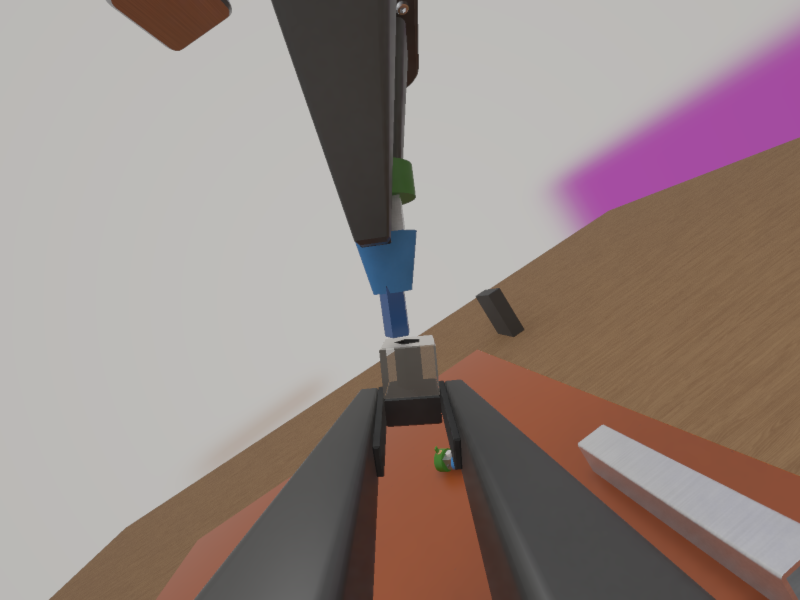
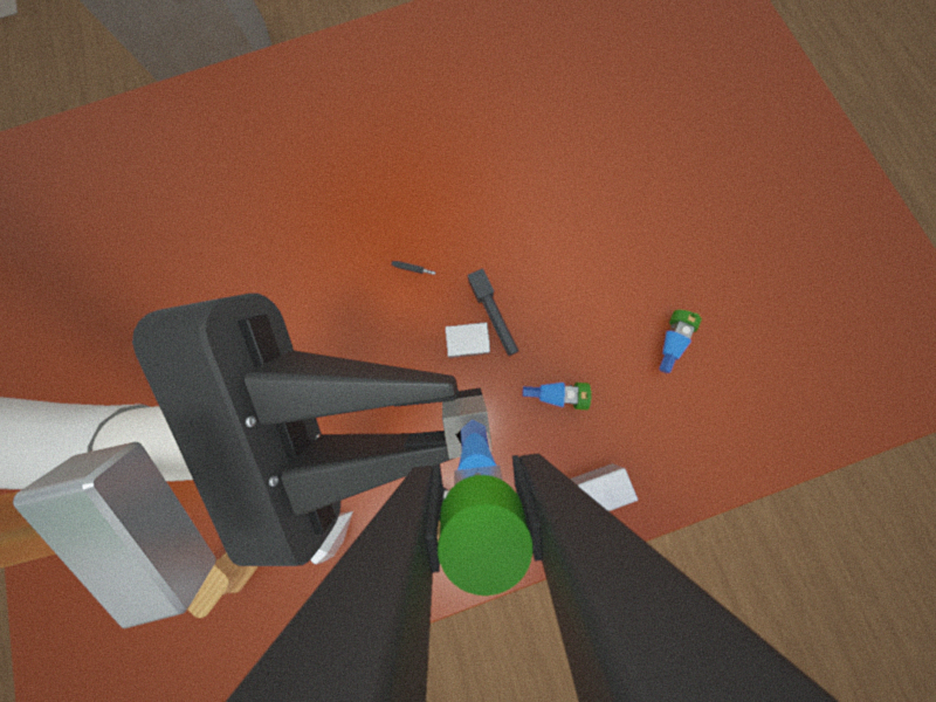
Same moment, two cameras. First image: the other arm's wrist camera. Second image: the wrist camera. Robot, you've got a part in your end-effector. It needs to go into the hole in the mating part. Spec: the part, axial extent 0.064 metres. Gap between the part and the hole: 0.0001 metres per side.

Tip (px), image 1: (398, 335)
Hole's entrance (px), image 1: (407, 341)
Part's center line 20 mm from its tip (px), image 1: (391, 285)
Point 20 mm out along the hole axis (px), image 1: (402, 290)
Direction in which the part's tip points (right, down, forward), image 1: [0.13, 0.99, 0.08]
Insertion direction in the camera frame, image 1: [0.10, 0.99, 0.05]
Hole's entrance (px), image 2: (467, 436)
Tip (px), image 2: (473, 430)
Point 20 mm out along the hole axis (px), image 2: (471, 462)
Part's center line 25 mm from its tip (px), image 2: (476, 462)
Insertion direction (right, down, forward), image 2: [-0.07, -0.27, 0.96]
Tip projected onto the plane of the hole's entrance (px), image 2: (473, 427)
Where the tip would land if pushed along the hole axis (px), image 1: (399, 340)

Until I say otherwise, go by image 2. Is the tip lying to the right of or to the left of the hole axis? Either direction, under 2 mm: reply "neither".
Right

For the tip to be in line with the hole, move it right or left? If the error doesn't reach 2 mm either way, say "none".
Left

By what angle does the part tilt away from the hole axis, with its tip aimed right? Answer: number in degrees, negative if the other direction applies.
2.0

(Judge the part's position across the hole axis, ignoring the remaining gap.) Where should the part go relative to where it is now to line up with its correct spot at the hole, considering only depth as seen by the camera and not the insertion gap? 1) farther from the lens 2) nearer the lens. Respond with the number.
1

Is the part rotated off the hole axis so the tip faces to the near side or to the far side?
Far side

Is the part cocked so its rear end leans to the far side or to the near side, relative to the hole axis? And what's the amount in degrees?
1.9 deg to the near side

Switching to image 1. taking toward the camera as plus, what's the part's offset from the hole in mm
-3.0 mm

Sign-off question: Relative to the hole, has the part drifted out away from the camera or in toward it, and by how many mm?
Out away from the camera, 3.0 mm

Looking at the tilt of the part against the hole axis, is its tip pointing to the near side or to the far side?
Far side

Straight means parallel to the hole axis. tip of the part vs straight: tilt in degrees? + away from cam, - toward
+1.8°
